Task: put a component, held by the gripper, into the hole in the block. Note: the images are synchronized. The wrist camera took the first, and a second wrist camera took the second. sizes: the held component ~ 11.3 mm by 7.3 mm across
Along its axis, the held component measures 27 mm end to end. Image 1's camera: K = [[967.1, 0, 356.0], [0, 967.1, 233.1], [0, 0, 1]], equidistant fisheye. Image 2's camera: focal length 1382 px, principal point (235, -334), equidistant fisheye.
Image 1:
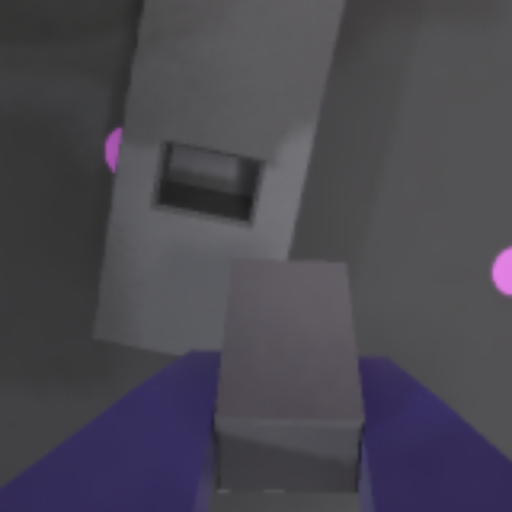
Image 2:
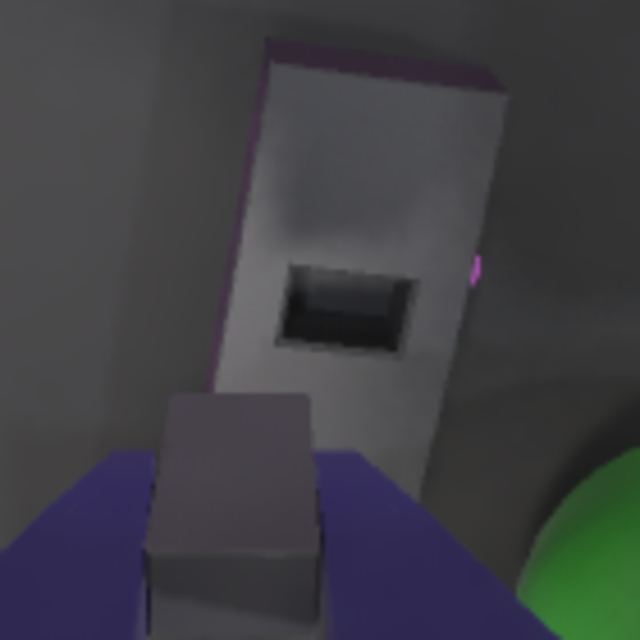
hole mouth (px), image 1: (207, 185)
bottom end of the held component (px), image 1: (288, 290)
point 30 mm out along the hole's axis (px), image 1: (174, 282)
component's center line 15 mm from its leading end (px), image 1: (288, 372)
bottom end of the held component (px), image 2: (240, 430)
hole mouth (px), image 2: (346, 313)
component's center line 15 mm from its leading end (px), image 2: (236, 512)
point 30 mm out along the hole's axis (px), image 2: (377, 452)
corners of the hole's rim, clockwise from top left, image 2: (294, 270), (413, 284), (398, 354), (280, 341)
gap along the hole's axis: 28 mm
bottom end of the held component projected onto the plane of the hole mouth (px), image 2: (236, 303)
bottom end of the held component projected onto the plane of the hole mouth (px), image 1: (294, 199)
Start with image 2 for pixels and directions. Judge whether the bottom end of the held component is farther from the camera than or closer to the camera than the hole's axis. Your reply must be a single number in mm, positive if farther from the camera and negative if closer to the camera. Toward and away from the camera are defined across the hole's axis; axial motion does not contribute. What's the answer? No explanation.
-3
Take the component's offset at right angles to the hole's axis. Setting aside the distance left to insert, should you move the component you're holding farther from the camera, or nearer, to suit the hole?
Farther
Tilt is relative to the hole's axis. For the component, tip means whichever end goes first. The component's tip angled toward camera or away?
away
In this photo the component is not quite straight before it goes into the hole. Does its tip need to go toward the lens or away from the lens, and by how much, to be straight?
Toward the lens, 4°
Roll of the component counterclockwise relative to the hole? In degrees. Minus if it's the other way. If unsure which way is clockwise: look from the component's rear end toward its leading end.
+9
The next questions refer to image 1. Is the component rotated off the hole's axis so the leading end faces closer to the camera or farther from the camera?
closer
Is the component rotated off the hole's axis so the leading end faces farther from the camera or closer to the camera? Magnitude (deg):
3° closer
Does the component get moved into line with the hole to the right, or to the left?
left
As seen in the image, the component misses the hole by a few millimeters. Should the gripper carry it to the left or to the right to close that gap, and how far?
To the left, 11 mm
